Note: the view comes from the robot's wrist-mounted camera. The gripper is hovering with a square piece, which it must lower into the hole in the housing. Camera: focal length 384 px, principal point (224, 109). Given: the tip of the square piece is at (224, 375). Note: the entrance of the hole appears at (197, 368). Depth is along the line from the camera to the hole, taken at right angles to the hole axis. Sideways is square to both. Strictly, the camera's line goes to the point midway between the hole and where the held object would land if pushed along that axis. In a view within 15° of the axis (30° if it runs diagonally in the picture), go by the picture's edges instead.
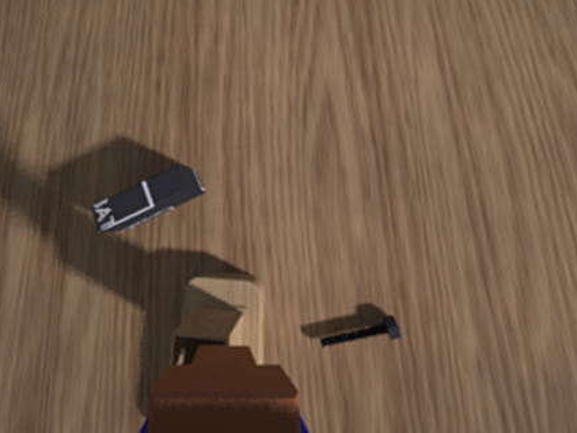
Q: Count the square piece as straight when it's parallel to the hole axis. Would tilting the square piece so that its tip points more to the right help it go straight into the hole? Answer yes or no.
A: yes

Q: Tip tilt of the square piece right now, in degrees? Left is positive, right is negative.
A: +4.2°

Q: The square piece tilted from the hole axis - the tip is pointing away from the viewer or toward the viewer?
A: Away

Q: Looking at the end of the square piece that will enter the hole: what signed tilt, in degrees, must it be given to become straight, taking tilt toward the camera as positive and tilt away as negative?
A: 13.4°
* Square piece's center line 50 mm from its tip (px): (224, 412)
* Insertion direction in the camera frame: [0.19, 0.26, 0.95]
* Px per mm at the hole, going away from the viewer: 2.5
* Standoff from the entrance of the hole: 4 mm
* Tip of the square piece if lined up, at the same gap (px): (195, 371)
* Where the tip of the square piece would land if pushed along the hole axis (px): (225, 371)
